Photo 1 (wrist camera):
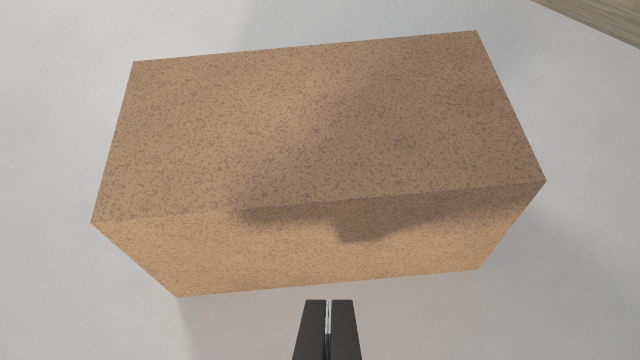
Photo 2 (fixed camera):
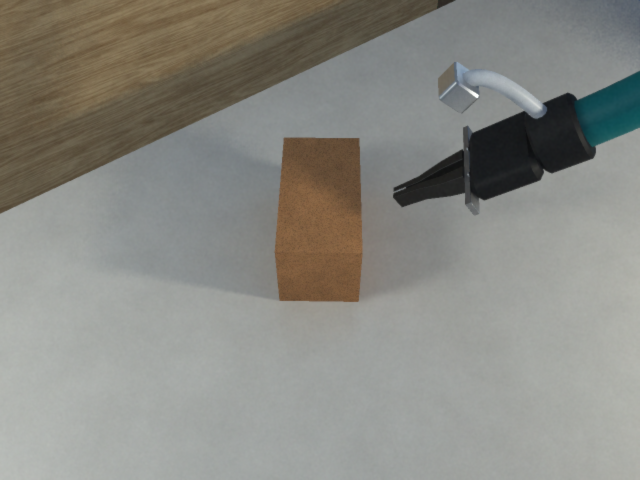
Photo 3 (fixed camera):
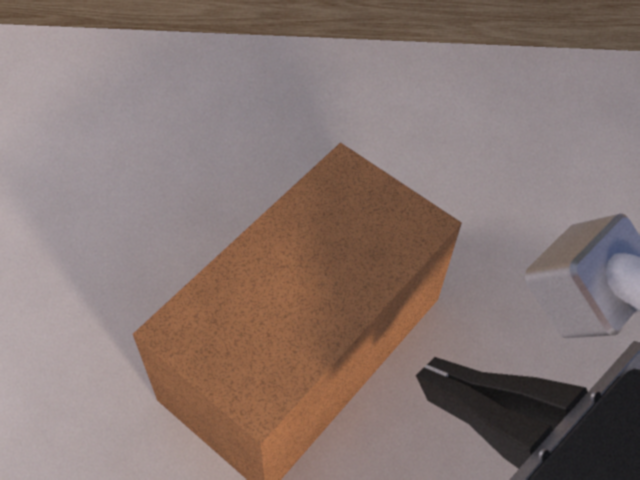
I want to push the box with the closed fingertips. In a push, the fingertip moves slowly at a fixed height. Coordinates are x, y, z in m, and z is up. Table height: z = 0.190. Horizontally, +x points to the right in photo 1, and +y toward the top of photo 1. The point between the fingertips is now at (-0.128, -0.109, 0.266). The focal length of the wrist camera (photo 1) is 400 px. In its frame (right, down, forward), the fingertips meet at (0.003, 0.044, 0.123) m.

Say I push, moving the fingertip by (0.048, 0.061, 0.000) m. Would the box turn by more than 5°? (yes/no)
yes

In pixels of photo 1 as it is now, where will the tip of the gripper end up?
(450, 158)

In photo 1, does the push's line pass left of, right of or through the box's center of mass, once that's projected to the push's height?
Right of it

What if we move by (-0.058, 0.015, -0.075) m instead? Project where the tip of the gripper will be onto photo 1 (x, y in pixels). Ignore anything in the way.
(214, 330)
